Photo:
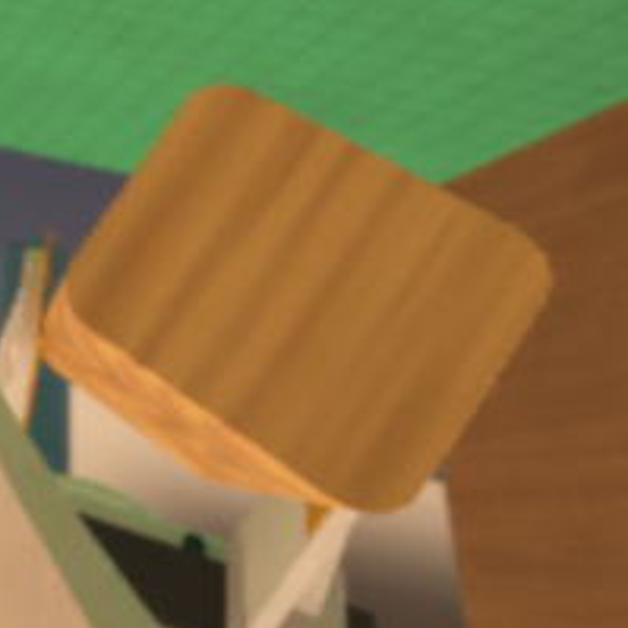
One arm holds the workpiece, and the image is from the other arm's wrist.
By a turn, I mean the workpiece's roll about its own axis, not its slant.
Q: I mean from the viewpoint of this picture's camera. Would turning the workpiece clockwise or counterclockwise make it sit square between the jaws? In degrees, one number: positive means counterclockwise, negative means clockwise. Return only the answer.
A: 24.2
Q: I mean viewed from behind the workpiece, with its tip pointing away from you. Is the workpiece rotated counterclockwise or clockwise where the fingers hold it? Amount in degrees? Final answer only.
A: 24.2° counterclockwise
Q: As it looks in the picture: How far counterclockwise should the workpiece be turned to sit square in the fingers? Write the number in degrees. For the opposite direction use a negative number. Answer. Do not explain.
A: 24.2
